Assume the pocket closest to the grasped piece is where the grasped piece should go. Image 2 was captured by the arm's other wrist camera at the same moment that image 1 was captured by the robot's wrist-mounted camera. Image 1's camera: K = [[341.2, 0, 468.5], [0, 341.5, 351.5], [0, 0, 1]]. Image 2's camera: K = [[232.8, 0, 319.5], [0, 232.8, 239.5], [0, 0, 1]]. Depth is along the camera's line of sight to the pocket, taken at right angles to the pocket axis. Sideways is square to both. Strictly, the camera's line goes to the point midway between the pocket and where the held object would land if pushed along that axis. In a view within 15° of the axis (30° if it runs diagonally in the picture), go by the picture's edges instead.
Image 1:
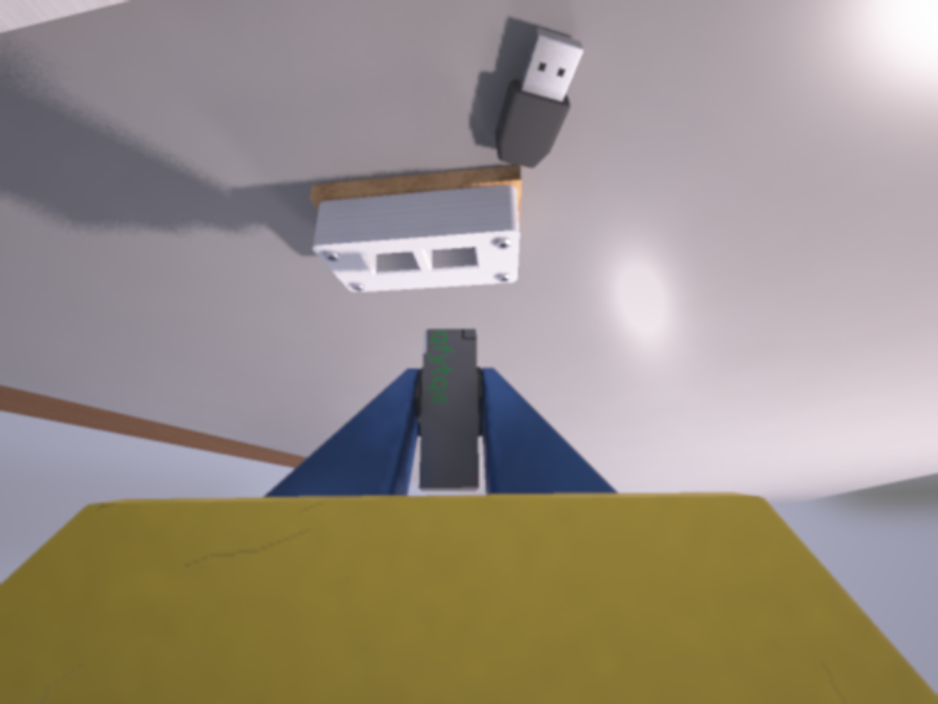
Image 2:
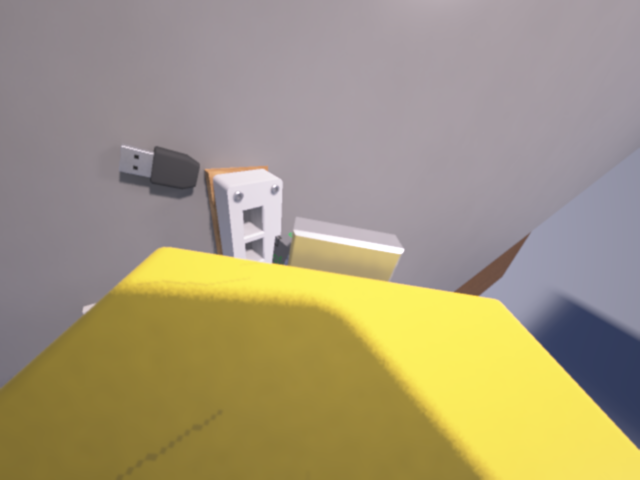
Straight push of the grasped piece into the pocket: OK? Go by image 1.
Not yet. Turn the grasped piece 6.3° counterclockwise, as seen from its rear end. Then slide it straight in.
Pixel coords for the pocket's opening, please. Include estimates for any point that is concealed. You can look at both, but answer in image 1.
(451, 259)
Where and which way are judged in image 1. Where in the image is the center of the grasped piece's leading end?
(451, 333)
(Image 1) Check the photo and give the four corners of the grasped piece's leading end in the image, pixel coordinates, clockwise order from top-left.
(427, 328), (473, 328), (473, 338), (430, 339)
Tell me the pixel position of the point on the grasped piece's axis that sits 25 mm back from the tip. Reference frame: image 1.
(450, 406)
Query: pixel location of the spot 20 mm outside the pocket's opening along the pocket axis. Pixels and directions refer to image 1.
(451, 308)
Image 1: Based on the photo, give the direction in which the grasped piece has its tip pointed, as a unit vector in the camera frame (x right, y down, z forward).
[-0.01, -0.95, 0.31]
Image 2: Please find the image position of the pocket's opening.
(253, 222)
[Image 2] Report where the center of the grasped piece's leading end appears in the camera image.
(281, 247)
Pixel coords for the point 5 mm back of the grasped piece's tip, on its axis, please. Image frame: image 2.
(287, 251)
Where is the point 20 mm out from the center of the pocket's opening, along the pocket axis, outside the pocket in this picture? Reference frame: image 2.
(272, 238)
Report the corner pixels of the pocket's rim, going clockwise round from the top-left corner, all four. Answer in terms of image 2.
(243, 211), (263, 206), (263, 232), (245, 237)
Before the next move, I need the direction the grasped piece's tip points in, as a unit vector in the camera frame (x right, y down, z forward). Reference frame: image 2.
[-0.66, -0.48, 0.57]
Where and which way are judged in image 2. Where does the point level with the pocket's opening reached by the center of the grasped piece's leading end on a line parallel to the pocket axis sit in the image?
(253, 222)
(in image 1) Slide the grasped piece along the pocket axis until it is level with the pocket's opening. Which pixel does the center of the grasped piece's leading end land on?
(451, 259)
